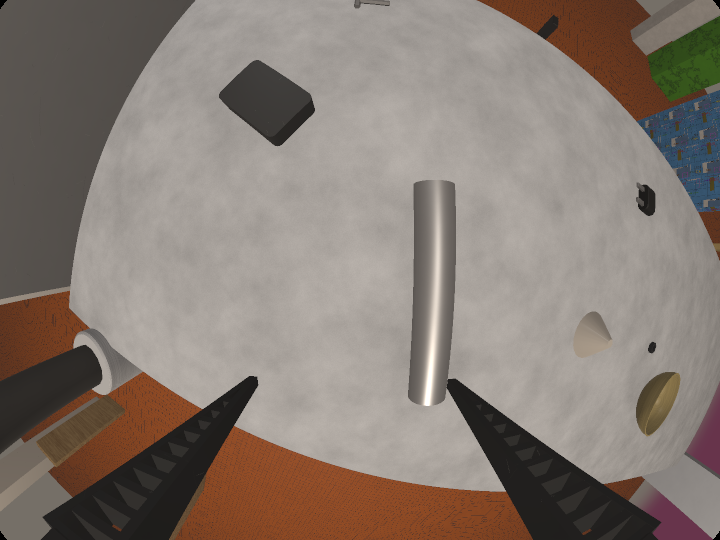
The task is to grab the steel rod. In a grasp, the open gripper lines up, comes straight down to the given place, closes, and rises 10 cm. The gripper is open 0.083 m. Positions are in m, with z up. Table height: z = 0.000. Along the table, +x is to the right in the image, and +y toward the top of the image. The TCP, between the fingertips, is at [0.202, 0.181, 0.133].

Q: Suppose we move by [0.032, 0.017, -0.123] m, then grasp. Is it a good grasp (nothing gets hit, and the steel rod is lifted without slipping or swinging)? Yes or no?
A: No

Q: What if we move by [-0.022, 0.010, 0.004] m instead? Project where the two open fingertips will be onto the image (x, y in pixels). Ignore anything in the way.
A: [206, 359] and [400, 370]

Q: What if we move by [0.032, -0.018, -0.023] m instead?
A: [334, 393] and [483, 386]

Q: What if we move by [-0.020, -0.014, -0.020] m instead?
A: [238, 384] and [395, 392]

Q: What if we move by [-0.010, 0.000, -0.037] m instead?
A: [261, 350] and [408, 354]
